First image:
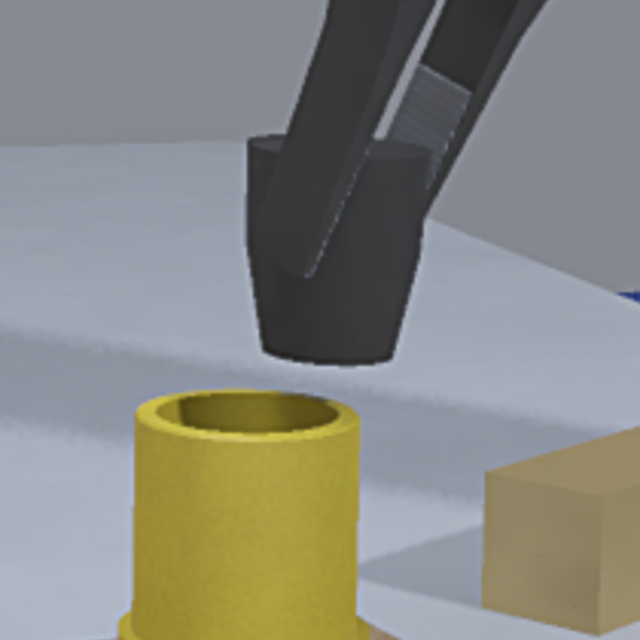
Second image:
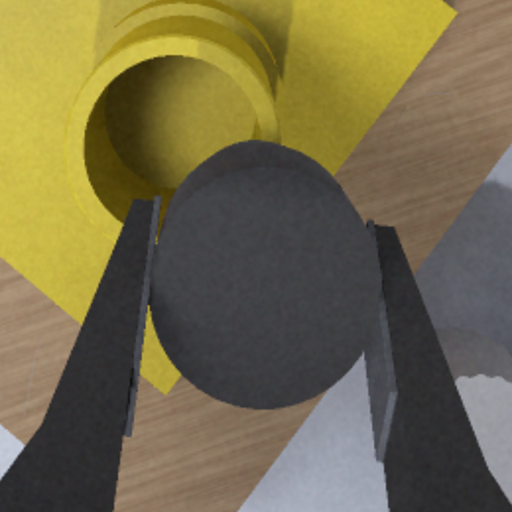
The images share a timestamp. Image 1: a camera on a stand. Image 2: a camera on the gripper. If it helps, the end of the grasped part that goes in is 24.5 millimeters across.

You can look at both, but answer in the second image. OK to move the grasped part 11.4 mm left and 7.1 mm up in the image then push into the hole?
Yes. It's already straight, so go ahead.
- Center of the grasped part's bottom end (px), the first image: (327, 352)
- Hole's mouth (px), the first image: (247, 412)
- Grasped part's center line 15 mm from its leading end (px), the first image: (333, 246)
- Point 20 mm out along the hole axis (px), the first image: (250, 268)
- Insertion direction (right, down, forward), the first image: [-0.02, 1.00, 0.07]
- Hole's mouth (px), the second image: (172, 146)
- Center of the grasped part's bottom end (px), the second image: (254, 209)
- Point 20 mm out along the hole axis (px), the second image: (165, 179)
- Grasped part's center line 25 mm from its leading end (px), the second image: (263, 274)
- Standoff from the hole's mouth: 7.0 mm
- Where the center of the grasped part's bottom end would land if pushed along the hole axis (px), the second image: (252, 196)
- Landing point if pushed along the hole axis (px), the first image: (326, 402)
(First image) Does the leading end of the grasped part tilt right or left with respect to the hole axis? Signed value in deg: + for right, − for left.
-2.1
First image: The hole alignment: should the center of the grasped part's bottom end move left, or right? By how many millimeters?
Left, 10.9 mm
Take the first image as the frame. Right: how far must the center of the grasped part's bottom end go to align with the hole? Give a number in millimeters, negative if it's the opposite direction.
-10.9
